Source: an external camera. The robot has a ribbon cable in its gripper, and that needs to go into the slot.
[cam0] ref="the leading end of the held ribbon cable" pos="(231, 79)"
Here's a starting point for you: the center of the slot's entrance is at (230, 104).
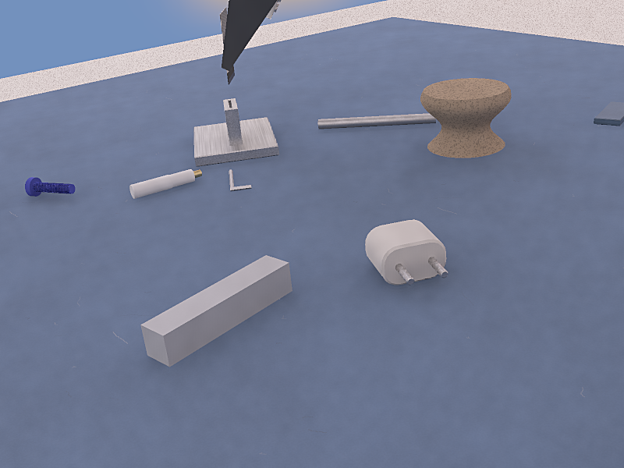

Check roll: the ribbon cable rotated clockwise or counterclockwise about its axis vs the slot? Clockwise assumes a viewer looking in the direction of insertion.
clockwise

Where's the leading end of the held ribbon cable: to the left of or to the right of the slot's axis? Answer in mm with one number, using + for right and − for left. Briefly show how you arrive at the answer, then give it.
Tip at (231, 79), slot at (230, 104)
Gap along the axis ≈ 18.6 mm
Pushed straight in, it lands at (234, 100)
Its miss has a component of 4.8 px right
Scale that way ≈ 1.16 px/mm
Offset = 4.8 / 1.16 = 4.1 mm
Final answer: +4.1

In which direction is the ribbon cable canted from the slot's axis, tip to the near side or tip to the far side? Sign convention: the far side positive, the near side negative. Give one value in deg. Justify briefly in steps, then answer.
If it were straight, the ribbon cable would be seen about 77° from end-on
It's seen about 73° from end-on
Its back end leans 77 - 73 = 4° to the near side, so its tip points to the far side
Final answer: +4

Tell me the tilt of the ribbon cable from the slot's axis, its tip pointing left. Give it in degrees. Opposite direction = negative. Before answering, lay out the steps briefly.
Tip at (231, 79)
50 mm back along its center line: (224, 21)
If it were straight, that would be at (223, 20)
The difference has a component of 0.9 px right
At about 1.21 px/mm, that's 0.9 / 1.21 = 0.7 mm
Its back end leans asin(0.7 / 50) = 1° that way, so its tip points left
Final answer: +1

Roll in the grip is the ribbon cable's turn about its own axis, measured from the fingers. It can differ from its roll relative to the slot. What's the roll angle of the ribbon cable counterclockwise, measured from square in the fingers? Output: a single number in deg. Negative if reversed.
-5
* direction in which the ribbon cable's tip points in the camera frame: [0.07, 0.87, 0.49]
